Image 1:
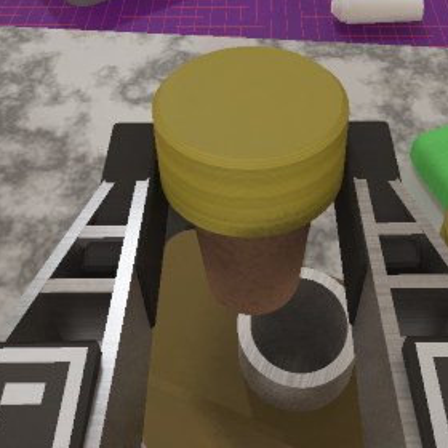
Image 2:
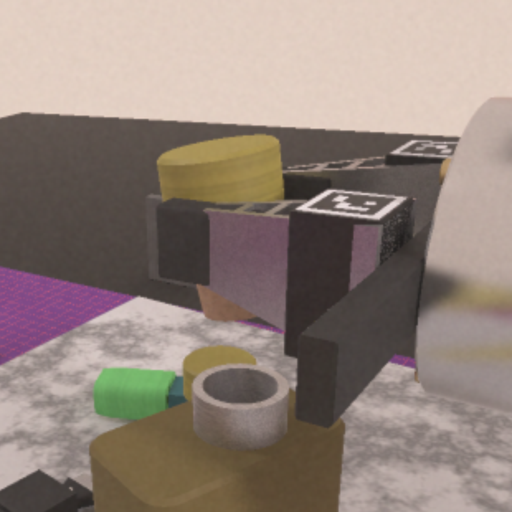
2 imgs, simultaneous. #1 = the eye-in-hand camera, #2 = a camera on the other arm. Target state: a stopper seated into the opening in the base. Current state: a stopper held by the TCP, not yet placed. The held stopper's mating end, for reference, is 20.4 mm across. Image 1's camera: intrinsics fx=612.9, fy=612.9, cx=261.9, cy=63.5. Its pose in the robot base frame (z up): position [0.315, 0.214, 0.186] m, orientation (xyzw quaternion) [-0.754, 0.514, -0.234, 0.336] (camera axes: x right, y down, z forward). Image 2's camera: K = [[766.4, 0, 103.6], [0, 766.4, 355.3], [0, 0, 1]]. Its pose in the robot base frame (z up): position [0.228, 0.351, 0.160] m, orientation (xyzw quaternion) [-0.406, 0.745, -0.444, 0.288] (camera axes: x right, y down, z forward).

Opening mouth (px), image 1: (298, 322)
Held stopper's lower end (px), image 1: (253, 274)
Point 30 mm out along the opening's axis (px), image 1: (306, 246)
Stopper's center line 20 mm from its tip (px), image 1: (252, 196)
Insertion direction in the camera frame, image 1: [-0.01, 0.75, 0.66]
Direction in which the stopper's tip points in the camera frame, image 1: [0.00, 0.83, 0.56]
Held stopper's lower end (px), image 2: (236, 309)
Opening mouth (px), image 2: (240, 385)
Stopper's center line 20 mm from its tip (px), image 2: (227, 232)
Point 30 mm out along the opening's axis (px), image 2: (241, 285)
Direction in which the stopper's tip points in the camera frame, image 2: [0.18, 0.91, 0.37]
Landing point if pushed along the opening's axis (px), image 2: (235, 404)
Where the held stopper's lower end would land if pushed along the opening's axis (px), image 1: (253, 341)
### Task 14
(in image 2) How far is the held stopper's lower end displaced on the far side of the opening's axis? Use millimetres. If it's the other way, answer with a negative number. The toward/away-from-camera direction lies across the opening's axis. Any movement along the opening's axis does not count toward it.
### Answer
-11
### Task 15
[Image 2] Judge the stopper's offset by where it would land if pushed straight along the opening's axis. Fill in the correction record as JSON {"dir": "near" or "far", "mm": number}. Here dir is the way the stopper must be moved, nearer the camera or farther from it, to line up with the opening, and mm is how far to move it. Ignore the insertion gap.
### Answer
{"dir": "far", "mm": 11}
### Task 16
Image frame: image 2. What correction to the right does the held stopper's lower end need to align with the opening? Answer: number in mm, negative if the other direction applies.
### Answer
1
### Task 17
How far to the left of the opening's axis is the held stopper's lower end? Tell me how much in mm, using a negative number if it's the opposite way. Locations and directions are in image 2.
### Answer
1
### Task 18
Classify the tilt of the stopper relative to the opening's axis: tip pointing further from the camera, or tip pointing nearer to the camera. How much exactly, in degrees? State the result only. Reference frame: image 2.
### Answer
3 deg nearer
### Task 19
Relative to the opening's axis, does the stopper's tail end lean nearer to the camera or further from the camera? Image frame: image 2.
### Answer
Further
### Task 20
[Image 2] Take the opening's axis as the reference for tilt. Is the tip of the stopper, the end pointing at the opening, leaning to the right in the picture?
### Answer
Yes
